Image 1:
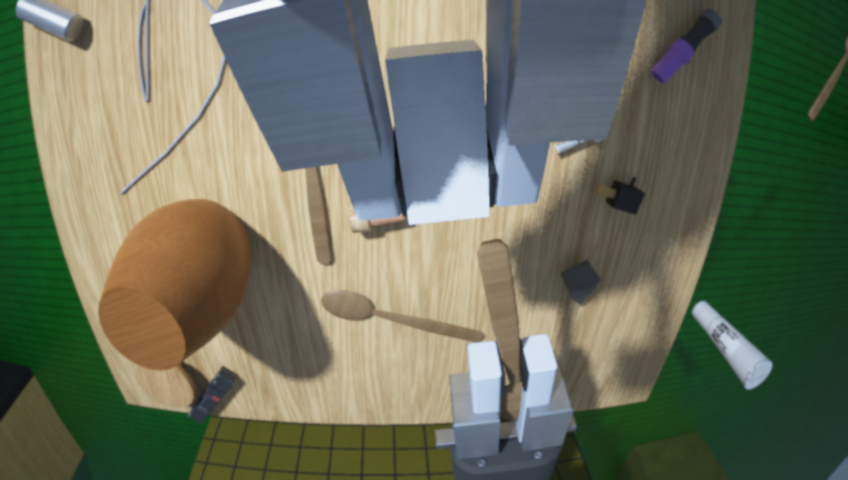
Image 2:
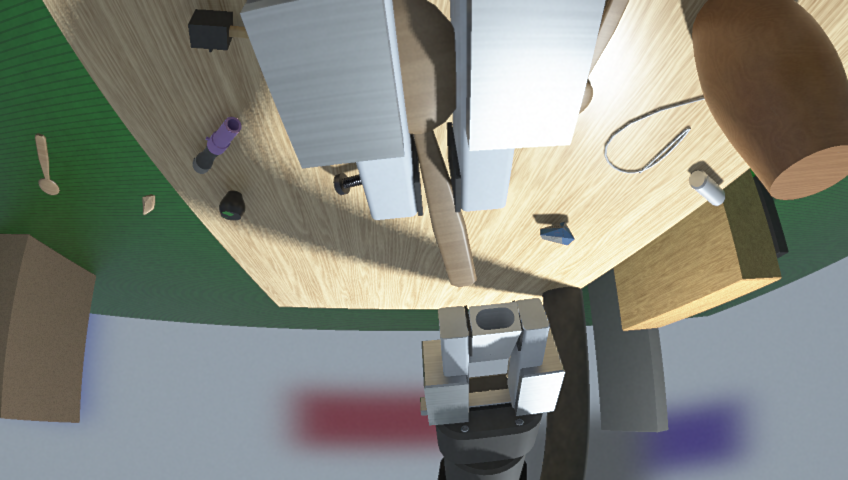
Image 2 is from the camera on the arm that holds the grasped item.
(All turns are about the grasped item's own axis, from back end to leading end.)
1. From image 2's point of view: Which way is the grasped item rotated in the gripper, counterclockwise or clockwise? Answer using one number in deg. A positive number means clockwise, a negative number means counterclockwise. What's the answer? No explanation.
0
